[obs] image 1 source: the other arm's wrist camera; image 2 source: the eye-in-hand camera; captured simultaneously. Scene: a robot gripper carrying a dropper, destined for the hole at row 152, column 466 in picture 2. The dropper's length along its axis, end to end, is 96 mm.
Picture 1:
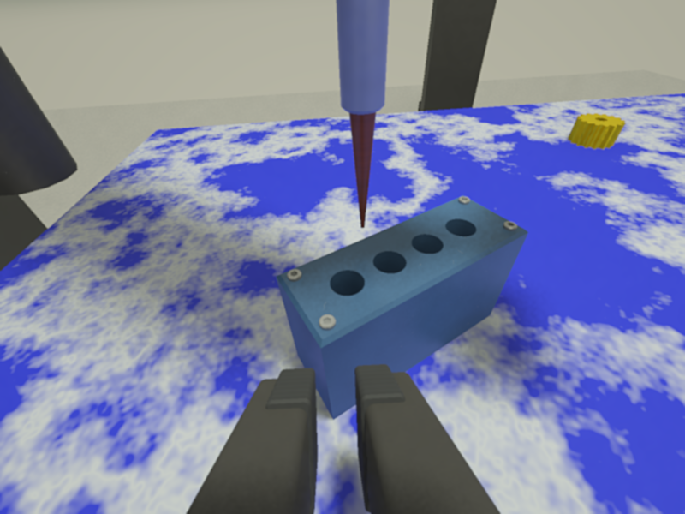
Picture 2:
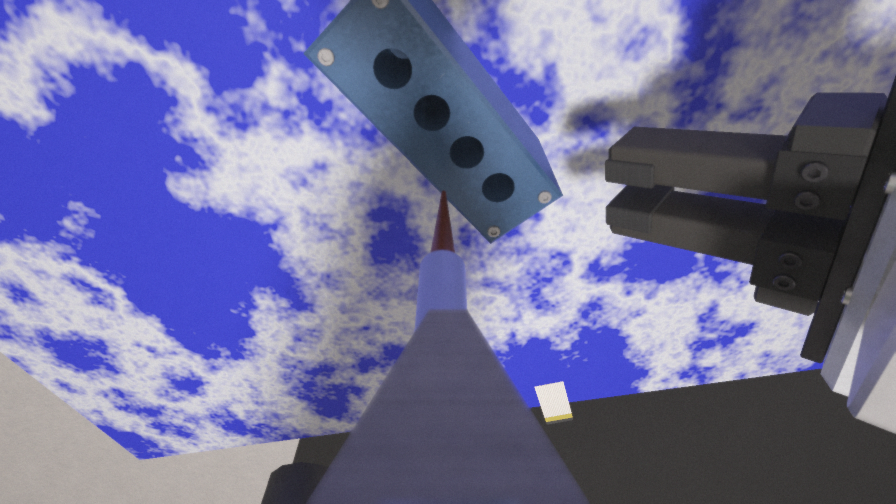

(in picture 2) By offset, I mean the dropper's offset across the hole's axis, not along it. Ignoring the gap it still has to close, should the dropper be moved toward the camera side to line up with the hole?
Yes

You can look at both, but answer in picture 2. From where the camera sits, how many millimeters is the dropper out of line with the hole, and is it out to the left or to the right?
9 mm, to the left

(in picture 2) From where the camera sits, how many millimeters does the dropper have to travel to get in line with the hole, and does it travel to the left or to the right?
9 mm, to the right

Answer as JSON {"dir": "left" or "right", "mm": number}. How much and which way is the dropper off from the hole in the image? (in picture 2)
{"dir": "left", "mm": 9}
